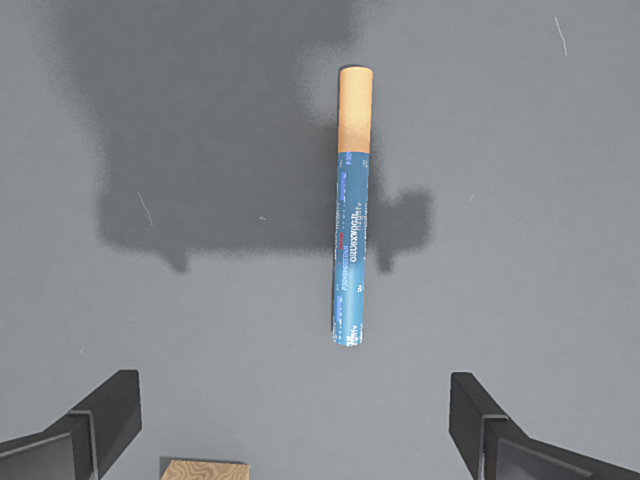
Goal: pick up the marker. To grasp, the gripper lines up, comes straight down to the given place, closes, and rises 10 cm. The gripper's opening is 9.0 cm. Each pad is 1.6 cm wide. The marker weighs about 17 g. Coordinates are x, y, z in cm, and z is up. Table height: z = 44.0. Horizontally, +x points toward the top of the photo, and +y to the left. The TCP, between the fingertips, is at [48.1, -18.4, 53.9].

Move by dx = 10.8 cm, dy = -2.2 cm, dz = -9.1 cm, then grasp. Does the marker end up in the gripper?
Yes.
